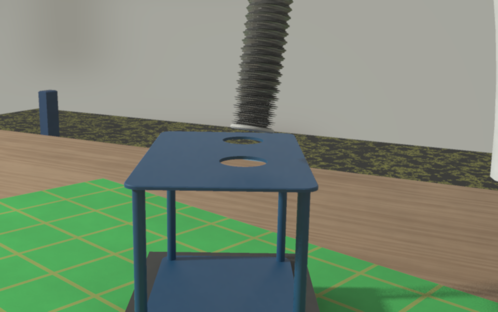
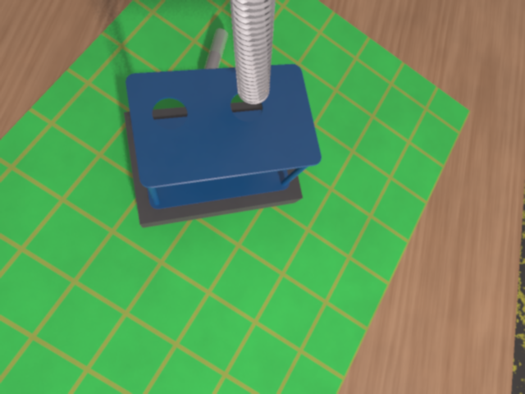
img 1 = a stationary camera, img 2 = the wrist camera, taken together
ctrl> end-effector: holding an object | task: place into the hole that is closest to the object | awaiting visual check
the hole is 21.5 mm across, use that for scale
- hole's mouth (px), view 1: x=243, y=161
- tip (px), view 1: x=252, y=130
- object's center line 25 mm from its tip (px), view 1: x=260, y=73
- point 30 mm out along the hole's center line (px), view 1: x=244, y=93
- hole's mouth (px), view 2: x=246, y=106
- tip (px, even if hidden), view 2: x=253, y=90
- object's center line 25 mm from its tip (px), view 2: x=253, y=65
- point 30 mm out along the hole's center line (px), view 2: x=256, y=83
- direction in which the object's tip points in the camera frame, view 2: [-0.02, 0.29, 0.96]
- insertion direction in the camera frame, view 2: [-0.22, 0.20, 0.95]
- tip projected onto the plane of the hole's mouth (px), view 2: x=249, y=101
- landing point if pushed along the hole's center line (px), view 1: x=251, y=162
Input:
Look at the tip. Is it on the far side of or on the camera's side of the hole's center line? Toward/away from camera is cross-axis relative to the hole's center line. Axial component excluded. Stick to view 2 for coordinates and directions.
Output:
far side
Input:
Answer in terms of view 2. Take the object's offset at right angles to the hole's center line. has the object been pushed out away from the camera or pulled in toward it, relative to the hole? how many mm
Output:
pushed out away from the camera, 4.2 mm
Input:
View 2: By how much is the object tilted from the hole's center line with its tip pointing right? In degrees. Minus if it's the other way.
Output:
13
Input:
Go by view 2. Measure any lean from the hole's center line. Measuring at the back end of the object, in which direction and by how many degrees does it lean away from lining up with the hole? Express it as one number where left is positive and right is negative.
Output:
+13°
